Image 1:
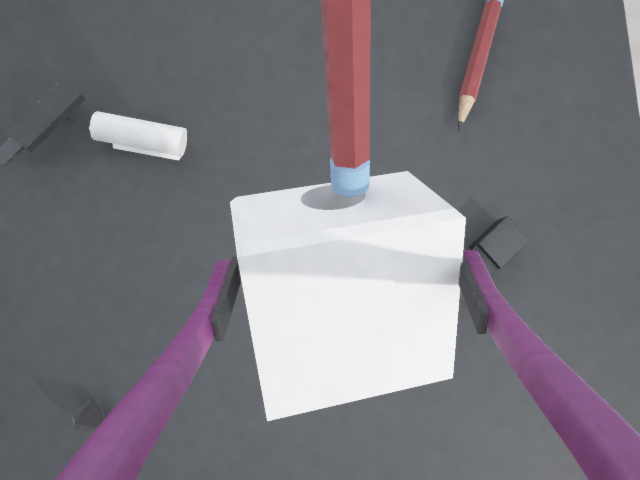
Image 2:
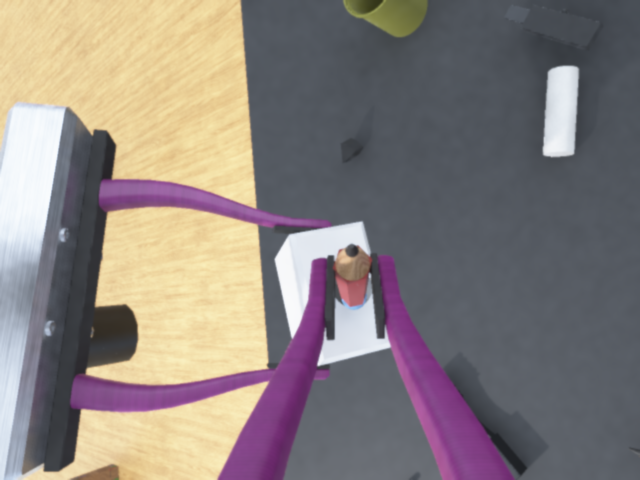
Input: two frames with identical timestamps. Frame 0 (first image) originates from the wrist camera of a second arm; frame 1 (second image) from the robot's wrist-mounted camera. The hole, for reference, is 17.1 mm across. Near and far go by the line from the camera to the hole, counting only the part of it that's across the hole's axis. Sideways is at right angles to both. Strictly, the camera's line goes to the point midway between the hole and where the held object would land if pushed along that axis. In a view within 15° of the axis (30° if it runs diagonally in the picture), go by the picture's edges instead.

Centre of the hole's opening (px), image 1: [332, 196]
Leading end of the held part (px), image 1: [350, 187]
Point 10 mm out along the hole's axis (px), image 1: [330, 159]
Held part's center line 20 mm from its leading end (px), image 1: [348, 118]
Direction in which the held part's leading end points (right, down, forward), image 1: [0.07, 0.71, 0.70]
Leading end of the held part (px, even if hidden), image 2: [354, 297]
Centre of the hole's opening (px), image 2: [352, 286]
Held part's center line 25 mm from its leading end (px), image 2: [353, 289]
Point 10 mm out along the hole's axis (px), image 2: [359, 283]
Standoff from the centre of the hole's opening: 2.2 mm
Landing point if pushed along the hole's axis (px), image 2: [352, 298]
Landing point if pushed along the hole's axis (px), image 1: [350, 195]
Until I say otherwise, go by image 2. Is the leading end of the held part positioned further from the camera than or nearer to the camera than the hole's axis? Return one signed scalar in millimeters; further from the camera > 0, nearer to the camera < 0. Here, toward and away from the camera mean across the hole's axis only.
-2.1
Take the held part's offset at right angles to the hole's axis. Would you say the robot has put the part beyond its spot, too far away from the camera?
No
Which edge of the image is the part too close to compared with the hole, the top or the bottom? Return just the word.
bottom
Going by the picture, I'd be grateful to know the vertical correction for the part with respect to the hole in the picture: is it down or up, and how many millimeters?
Up, 4.2 mm
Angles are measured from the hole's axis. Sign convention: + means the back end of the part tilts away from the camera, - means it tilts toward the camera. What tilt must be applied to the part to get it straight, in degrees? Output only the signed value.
+15.2
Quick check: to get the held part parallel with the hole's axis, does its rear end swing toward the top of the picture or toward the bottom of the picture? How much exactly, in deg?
6.7 degrees down
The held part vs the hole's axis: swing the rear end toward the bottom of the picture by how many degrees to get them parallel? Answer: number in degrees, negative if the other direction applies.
6.7
